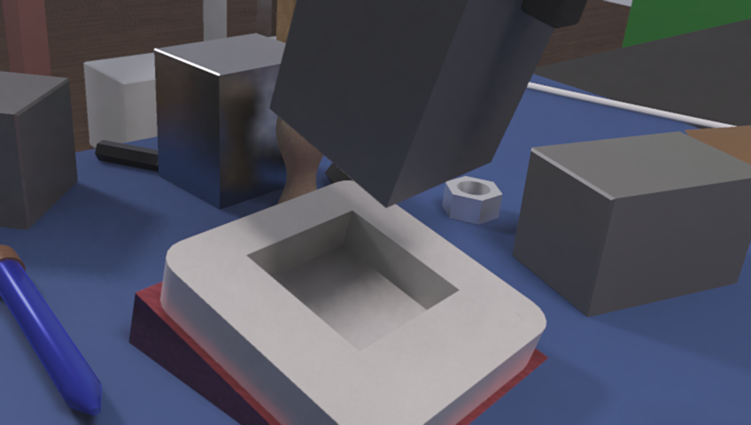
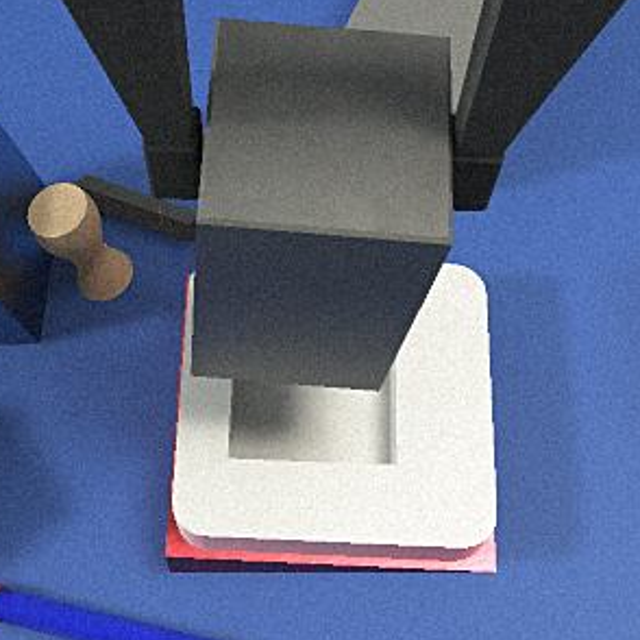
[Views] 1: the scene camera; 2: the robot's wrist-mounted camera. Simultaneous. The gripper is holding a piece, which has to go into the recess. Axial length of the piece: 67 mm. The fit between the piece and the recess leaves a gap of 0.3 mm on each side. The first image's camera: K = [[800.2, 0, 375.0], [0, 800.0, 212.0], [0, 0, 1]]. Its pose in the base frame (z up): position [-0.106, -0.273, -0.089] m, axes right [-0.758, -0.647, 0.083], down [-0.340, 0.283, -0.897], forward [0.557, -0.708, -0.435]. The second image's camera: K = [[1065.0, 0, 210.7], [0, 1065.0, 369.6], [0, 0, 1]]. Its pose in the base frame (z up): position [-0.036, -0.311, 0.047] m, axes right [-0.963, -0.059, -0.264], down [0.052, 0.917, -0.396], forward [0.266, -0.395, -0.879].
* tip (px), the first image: [382, 138]
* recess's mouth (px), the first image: [355, 273]
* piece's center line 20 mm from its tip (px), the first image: [407, 69]
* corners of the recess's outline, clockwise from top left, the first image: [246, 255], [352, 210], [459, 290], [359, 351]
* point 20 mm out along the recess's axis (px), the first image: [374, 212]
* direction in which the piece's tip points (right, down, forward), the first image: [-0.29, 0.75, 0.60]
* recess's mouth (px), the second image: [313, 384]
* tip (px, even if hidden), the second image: [289, 300]
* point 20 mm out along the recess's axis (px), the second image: [317, 351]
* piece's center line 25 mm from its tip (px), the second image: [301, 245]
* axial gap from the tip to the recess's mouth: 36.5 mm
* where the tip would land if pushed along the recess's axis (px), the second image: [286, 366]
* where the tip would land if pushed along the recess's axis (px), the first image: [348, 252]
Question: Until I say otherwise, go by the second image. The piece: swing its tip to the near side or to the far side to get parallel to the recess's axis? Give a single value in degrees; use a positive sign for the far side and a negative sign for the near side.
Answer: -1
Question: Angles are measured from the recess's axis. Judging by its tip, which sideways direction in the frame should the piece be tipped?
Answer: Right
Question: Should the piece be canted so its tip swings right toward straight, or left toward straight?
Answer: Right
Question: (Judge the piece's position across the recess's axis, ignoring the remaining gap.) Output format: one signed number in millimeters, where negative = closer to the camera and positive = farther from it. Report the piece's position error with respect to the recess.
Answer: 4.3
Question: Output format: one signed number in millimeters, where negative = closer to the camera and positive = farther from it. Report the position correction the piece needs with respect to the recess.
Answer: -4.3
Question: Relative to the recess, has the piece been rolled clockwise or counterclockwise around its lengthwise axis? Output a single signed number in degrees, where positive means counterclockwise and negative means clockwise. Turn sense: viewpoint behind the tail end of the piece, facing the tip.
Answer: -1
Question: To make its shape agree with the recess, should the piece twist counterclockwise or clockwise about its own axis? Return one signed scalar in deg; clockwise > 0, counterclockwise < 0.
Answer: -1
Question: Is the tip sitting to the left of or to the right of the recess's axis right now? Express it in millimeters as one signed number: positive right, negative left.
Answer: -7.1
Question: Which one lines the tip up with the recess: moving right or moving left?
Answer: right
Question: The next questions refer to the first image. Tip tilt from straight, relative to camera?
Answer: 4° away from the camera.
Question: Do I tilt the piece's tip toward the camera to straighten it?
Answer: Yes.
